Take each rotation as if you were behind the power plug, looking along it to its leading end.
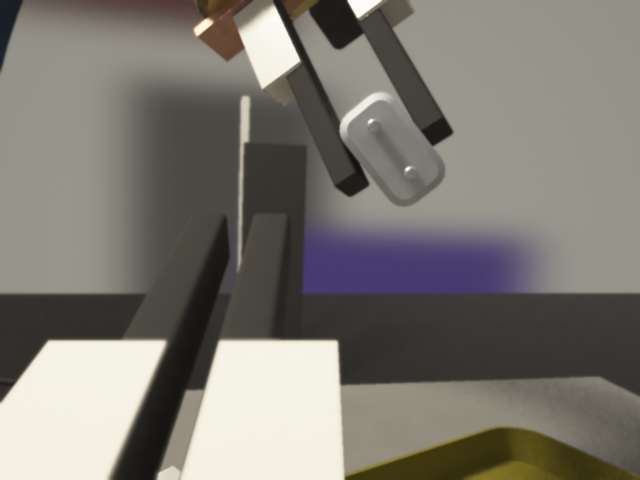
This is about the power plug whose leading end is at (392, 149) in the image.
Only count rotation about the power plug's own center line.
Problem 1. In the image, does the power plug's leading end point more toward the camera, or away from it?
Toward
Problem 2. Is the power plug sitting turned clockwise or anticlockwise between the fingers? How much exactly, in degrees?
Clockwise, 6.2°
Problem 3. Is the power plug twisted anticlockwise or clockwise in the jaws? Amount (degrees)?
Clockwise, 6.2°
